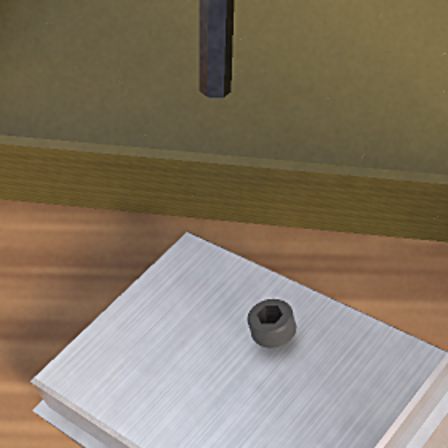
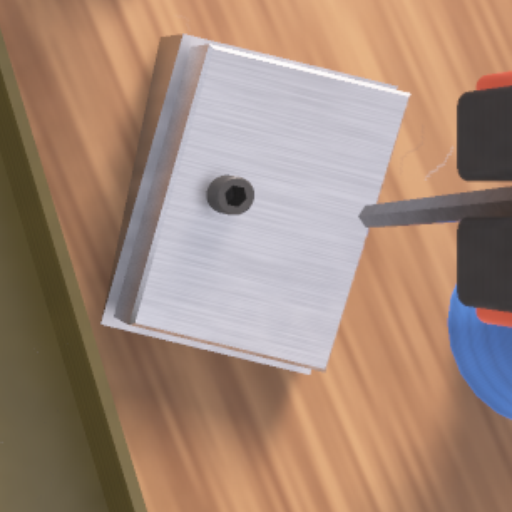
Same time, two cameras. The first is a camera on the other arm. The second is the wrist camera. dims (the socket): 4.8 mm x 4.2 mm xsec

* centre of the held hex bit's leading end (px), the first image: [215, 93]
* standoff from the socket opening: 44.0 mm
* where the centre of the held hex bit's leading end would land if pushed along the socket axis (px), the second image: [235, 193]
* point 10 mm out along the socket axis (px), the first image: [259, 275]

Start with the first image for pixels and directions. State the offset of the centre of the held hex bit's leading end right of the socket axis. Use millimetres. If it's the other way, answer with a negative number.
0.5
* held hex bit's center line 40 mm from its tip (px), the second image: [487, 204]
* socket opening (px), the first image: [269, 314]
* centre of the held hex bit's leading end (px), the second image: [371, 216]
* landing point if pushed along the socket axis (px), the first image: [272, 314]
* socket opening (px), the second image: [235, 196]

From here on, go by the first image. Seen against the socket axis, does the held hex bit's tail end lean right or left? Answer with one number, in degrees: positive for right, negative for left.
15

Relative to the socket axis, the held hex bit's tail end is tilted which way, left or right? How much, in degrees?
right, 15°

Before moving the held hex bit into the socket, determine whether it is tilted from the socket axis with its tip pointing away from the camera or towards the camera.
towards

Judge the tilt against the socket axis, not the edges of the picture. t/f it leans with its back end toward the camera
false
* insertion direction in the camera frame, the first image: [0.15, 0.58, 0.80]
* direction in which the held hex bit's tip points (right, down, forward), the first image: [-0.09, 0.72, 0.69]

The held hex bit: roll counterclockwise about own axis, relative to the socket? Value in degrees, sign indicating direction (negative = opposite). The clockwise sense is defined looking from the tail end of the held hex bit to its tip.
14

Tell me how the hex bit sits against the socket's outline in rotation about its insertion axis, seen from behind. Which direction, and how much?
Counterclockwise, 14 degrees
